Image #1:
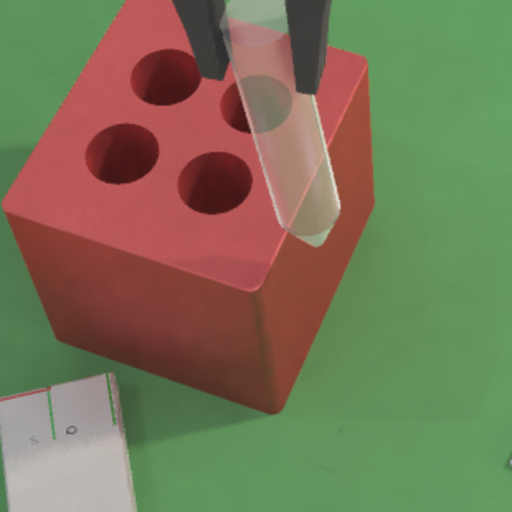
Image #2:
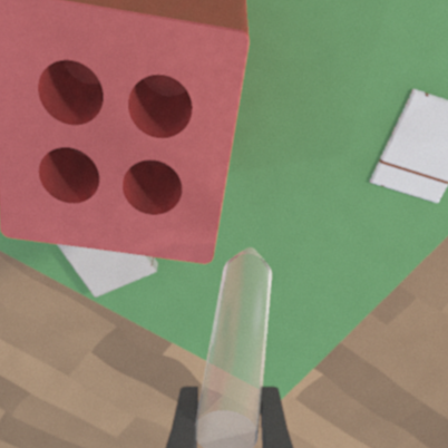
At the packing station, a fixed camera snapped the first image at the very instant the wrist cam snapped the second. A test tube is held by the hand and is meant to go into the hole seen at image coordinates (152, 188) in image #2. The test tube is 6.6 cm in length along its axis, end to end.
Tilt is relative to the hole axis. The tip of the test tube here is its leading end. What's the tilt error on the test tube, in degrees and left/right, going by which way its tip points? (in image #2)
5.2° right
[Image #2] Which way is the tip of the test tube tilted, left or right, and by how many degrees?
Right, 5.2 degrees
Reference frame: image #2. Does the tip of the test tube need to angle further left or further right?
Further left
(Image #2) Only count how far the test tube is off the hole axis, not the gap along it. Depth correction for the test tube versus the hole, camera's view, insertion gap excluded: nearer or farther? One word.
nearer
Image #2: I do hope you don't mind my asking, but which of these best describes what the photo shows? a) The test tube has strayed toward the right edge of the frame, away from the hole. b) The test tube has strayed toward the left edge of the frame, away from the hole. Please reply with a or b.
a
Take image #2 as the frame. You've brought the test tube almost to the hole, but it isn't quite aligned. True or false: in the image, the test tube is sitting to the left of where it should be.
False
